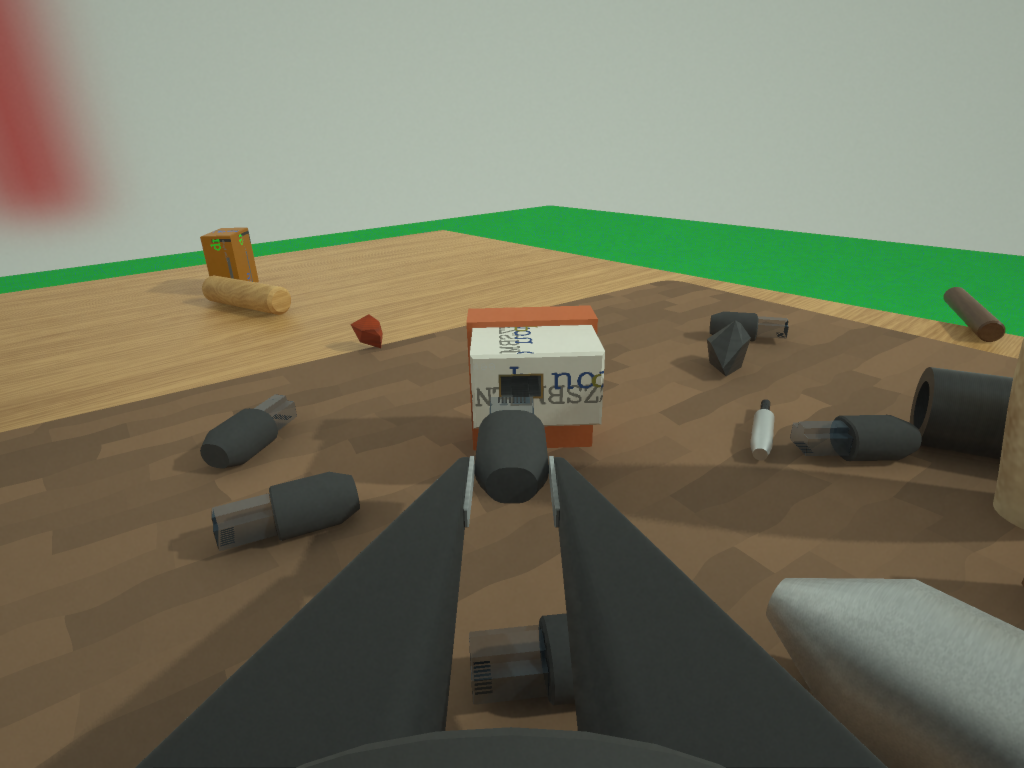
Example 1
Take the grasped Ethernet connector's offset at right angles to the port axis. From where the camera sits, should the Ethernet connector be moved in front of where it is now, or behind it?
in front

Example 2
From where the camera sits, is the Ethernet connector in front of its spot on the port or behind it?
behind

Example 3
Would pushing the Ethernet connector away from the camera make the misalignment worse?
Yes

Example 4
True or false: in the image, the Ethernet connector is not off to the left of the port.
False

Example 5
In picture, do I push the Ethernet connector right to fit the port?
Yes

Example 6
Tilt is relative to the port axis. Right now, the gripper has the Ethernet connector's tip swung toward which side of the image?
Right

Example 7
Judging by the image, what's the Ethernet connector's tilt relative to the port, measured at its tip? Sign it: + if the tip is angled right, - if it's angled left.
1.7°
